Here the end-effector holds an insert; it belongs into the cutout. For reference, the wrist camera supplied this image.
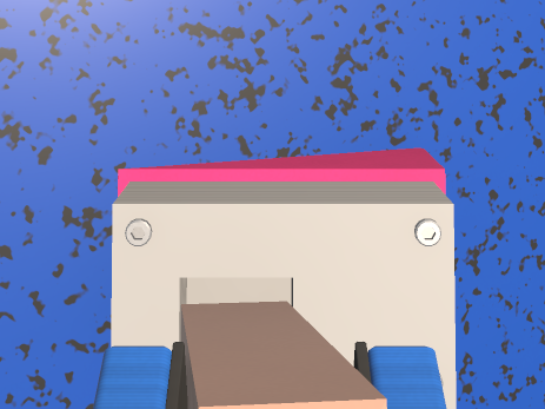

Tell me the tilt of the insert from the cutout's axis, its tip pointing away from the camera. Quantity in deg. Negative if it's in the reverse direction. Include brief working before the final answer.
If it were straight, the insert would be seen about 21° from end-on
It's seen about 10° from end-on
Its tail end leans 21 - 10 = 11° nearer to the camera, so its tip points further from the camera
=> 11

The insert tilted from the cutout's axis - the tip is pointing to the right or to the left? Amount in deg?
Left, 6°

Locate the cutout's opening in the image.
(236, 316)

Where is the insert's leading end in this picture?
(233, 338)

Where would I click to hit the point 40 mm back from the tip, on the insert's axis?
(255, 386)

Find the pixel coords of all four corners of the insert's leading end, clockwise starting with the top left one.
(185, 308), (281, 305), (282, 367), (185, 371)

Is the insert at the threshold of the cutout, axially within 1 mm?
No

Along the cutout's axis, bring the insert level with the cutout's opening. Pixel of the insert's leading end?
(236, 317)

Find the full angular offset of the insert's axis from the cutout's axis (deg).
13°
